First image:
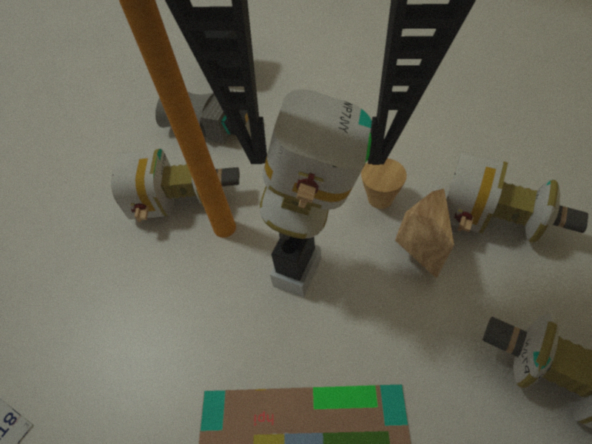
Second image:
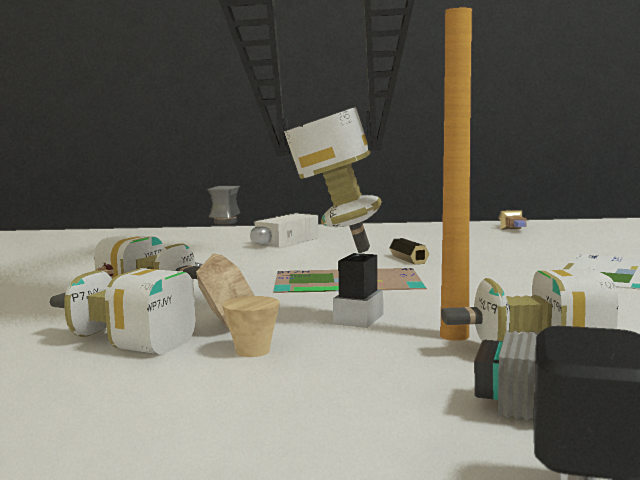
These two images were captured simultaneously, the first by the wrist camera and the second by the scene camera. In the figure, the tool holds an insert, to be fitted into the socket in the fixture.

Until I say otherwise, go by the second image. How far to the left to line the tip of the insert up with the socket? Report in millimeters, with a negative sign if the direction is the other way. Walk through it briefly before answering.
Leading end at [364, 249], socket at [358, 257]
Gap along the axis ≈ 4.2 mm
Pushed straight in, it lands at [364, 258]
Its miss has a component of 6.3 px to the right
Scale that way ≈ 2.13 px/mm
Offset = 6.3 / 2.13 = 3.0 mm
=> 3.0

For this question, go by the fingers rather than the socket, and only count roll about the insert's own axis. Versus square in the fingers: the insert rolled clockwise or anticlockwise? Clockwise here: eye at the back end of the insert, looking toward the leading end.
clockwise

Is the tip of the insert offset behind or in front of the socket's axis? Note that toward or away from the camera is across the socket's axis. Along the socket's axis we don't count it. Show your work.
The second image: leading end at [364, 249], socket at [358, 257]
The first image: leading end at [285, 230], socket at [292, 240]
Let g be the gap along the axis, d the offset away from the second image's camera, and s the offset to the right in the second image
s ≈ 3.0 mm
In the second image it looks 3.5 mm out along the axis: 0.98 g + 0.19 d = 3.5
In the first image it looks 5.3 mm out along the axis: 0.54 g - 0.83 d + 0.16 s = 5.3
Solving: g = 4.2 mm, d = -3.1 mm
=> in front

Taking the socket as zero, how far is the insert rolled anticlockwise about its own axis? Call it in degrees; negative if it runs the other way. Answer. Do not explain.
12

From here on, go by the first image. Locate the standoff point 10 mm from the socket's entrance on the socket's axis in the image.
[290, 228]

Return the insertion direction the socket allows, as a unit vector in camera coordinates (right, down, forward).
[0.08, 0.57, 0.82]

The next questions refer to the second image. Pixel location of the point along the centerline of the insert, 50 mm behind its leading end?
[330, 147]

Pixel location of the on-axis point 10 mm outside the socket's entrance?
[357, 236]

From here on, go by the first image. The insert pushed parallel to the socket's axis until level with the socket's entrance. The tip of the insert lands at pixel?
[286, 235]

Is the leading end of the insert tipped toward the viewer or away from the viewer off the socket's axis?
away

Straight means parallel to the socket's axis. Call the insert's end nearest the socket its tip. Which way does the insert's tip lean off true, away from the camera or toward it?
Away
